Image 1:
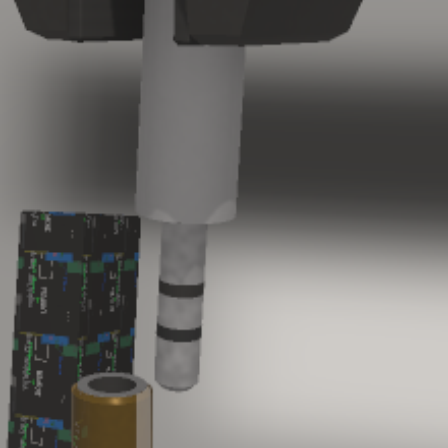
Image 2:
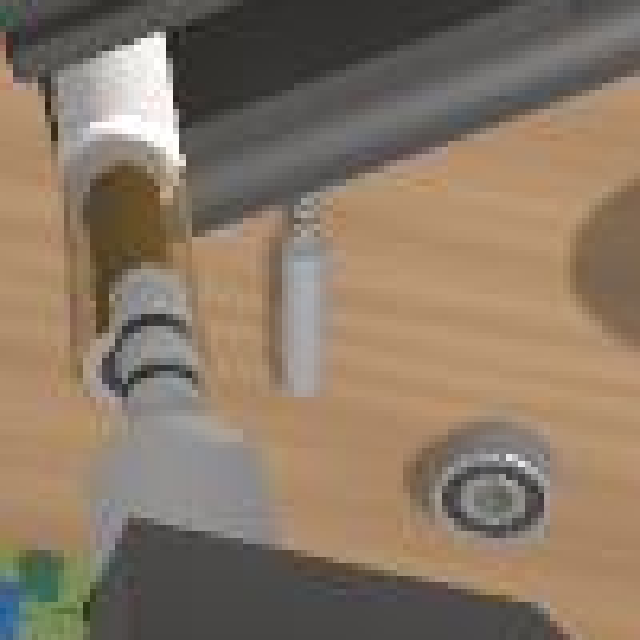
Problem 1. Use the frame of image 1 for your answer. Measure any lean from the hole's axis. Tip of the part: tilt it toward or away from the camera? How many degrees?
Toward, 2°

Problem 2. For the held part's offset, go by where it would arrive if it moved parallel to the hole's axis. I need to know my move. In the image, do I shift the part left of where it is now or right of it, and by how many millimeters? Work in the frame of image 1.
Left of it, 5.1 mm

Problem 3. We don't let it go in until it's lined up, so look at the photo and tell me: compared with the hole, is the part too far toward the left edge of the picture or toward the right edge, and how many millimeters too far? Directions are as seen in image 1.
Toward the right edge, 5.1 mm

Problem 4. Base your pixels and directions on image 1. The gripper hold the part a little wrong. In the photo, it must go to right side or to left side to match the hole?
Left side

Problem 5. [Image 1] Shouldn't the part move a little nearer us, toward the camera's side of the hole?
No

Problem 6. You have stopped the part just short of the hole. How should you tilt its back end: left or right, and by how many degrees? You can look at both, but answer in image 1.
Left, 2°
